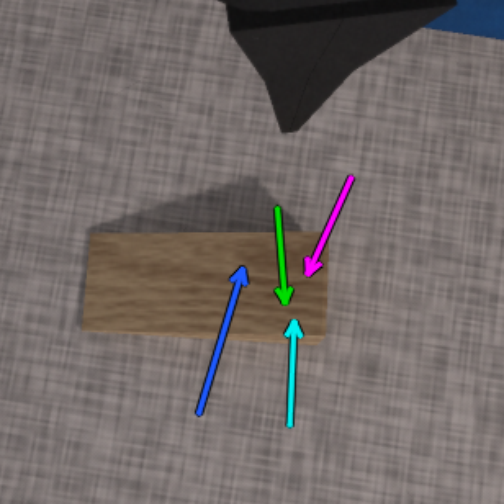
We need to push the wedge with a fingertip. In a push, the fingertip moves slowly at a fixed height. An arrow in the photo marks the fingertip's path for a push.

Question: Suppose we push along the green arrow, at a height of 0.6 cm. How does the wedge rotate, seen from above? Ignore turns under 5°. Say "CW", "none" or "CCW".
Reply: CW
